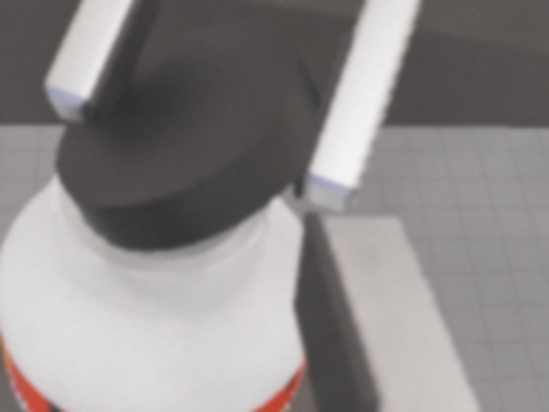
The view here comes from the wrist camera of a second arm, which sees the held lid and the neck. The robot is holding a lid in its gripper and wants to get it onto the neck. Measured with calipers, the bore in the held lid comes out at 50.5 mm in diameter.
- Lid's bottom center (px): (201, 154)
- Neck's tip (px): (162, 185)
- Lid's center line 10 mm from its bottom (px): (179, 118)
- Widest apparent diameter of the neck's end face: 211 px
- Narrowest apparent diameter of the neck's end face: 165 px
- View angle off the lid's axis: 57 degrees
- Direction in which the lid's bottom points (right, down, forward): [0.49, 0.71, 0.51]
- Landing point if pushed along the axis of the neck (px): (195, 221)
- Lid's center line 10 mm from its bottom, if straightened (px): (204, 121)

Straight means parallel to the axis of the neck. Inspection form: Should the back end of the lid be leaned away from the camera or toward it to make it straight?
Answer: The back end should be leaned 11° toward the camera.

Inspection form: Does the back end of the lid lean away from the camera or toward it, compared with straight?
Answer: The back end leans 11° away from the camera.

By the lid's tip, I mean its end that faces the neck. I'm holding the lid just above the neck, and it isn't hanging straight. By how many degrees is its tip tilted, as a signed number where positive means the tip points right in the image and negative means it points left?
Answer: 29°

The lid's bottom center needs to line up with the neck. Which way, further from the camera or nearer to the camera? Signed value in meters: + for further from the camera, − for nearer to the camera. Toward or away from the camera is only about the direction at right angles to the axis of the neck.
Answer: 0.010

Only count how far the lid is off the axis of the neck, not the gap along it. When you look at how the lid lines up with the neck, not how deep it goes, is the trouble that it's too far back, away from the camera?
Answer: No
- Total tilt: 31 degrees
